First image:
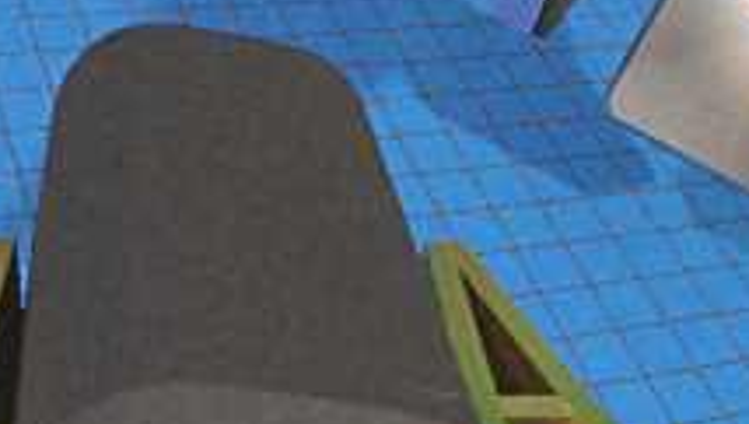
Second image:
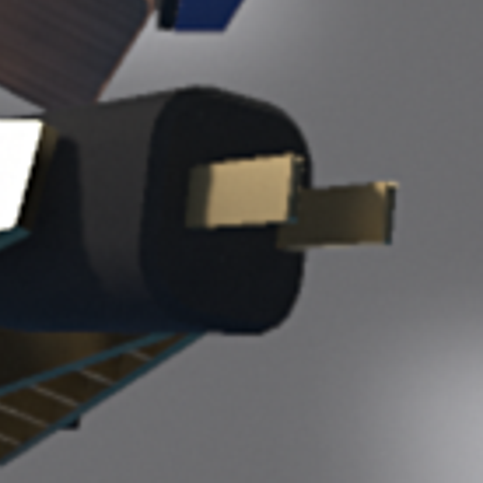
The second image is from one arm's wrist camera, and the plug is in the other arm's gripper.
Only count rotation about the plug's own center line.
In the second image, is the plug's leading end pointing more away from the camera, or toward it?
toward

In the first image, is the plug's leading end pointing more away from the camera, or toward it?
away

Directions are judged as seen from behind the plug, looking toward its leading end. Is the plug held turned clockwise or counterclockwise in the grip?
clockwise

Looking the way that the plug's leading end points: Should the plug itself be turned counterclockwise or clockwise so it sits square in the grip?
counterclockwise
